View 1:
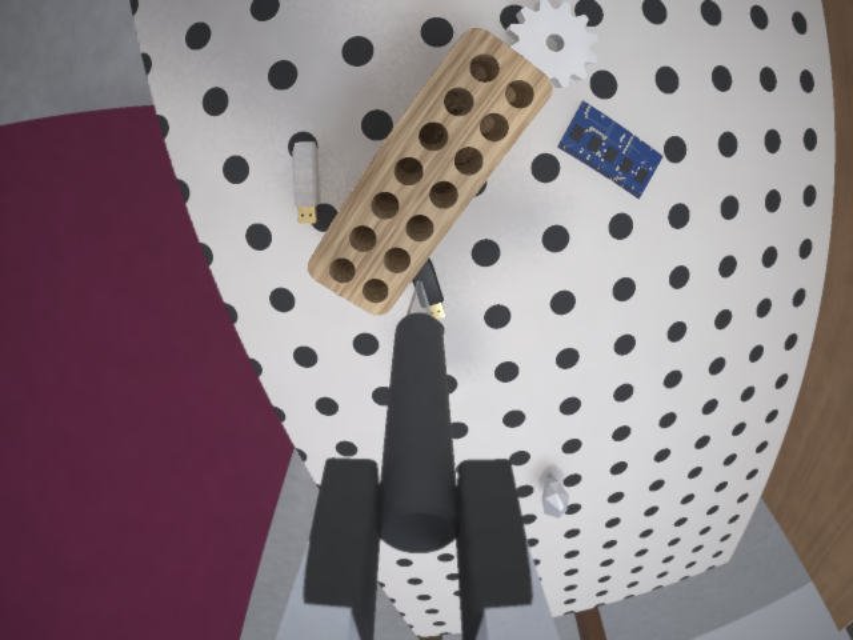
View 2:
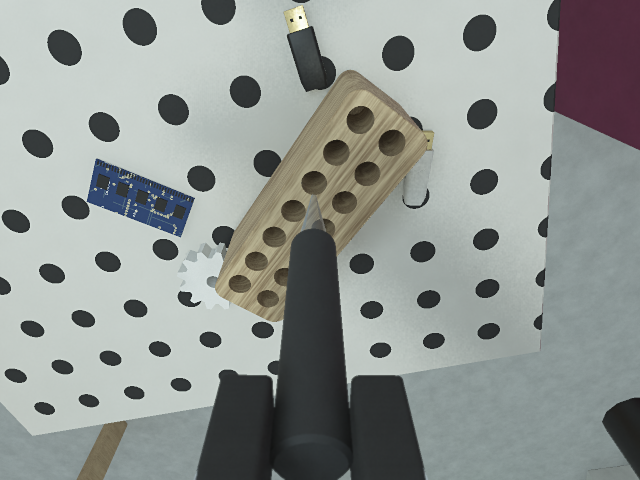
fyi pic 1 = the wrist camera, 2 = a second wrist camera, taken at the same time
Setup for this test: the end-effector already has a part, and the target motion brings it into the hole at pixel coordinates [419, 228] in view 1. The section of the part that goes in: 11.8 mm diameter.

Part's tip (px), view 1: (419, 283)
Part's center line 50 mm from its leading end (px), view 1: (418, 343)
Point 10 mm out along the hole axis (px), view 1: (419, 233)
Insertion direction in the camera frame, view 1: [-0.01, -0.46, 0.89]
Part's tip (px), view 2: (313, 196)
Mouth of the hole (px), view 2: (314, 183)
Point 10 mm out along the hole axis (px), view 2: (314, 190)
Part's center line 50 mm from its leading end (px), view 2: (313, 257)
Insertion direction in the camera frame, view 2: [-0.01, -0.50, 0.86]
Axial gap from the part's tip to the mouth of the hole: 44.3 mm
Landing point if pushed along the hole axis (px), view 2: (314, 162)
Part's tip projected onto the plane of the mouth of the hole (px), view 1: (419, 250)

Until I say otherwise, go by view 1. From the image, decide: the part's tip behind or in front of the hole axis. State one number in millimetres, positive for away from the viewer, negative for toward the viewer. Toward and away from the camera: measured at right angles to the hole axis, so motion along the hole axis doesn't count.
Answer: 11.8

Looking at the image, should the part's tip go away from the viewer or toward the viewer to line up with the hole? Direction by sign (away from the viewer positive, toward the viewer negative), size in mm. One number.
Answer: -11.8

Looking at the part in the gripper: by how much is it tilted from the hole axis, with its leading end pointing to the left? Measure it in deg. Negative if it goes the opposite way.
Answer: 0

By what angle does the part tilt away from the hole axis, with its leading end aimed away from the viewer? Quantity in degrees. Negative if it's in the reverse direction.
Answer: 0

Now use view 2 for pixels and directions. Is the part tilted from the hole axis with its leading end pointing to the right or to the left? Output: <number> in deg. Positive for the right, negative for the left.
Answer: 0

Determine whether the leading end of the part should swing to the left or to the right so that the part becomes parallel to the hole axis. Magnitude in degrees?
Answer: 0°
